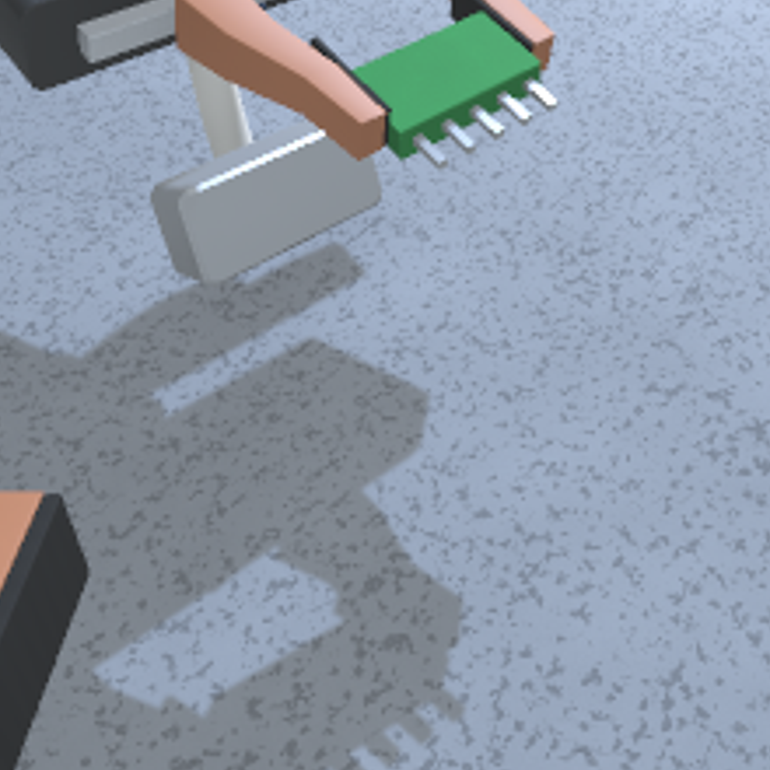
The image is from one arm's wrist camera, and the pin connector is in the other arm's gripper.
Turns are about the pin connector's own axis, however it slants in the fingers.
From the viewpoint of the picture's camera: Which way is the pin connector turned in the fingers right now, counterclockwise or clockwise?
counterclockwise
